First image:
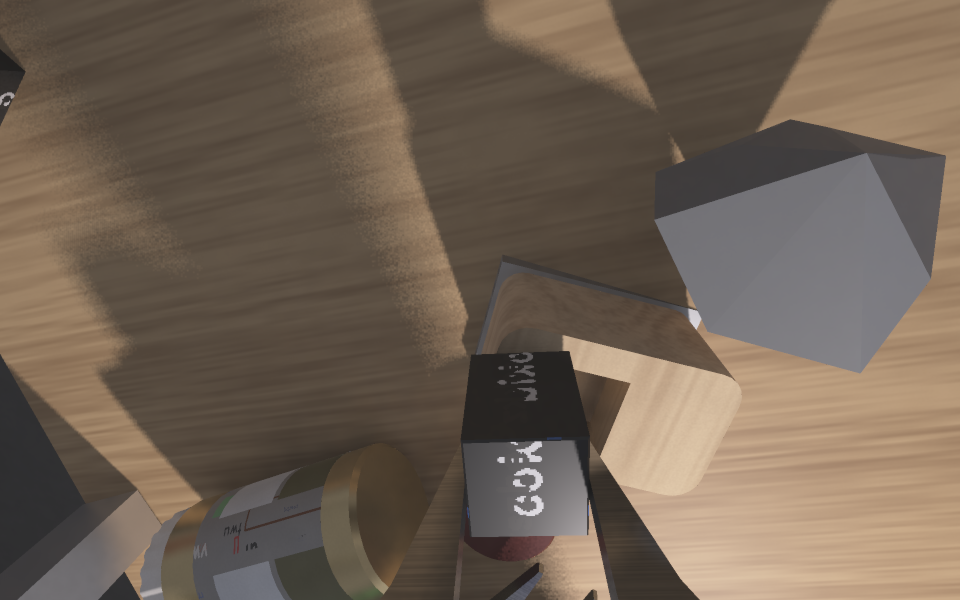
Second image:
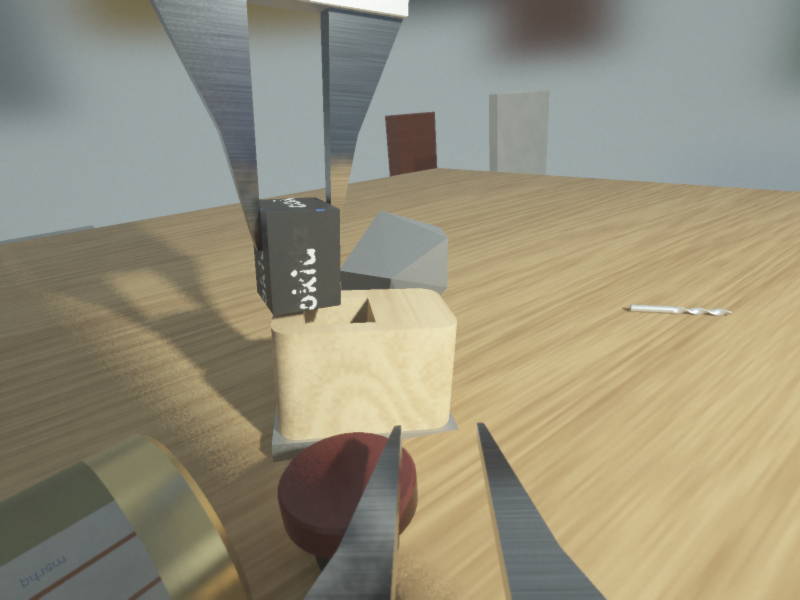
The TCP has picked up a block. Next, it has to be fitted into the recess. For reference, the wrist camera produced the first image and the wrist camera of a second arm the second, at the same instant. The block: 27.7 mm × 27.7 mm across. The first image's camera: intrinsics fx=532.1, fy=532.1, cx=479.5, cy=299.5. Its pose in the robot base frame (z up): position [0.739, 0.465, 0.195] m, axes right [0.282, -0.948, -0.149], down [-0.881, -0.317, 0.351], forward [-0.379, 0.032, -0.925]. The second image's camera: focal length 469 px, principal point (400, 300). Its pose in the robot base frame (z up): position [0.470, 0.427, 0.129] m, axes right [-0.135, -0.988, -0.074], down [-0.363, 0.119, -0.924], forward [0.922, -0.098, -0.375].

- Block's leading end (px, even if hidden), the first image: (521, 393)
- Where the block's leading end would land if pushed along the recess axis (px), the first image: (521, 387)
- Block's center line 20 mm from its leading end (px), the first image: (523, 435)
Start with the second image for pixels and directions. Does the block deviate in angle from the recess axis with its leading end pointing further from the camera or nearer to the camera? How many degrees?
0 degrees
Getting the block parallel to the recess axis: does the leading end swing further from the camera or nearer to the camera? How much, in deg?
0 degrees
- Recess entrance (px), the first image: (569, 411)
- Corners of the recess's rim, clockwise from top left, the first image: (537, 360), (630, 383), (599, 458), (511, 438)
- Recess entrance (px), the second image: (338, 310)
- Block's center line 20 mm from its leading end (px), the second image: (295, 253)
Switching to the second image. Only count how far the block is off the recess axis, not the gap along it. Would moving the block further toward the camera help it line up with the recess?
Yes
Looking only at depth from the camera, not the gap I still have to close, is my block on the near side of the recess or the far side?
It's on the far side.
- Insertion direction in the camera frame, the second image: [-0.03, 0.93, 0.36]
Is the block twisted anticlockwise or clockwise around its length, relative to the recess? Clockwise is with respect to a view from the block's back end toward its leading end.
Anticlockwise
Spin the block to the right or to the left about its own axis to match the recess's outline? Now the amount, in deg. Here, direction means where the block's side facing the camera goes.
18 degrees left
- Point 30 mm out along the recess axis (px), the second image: (337, 240)
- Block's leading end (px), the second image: (298, 299)
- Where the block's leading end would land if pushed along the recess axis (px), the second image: (298, 307)
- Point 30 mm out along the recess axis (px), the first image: (583, 479)
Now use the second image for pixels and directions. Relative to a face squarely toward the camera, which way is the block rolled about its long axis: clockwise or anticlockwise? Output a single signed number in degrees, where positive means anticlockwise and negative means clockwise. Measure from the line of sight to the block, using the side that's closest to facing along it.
+16
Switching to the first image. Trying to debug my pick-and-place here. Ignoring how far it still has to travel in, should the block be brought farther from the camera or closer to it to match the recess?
Farther
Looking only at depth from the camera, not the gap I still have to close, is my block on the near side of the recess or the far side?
It's on the near side.
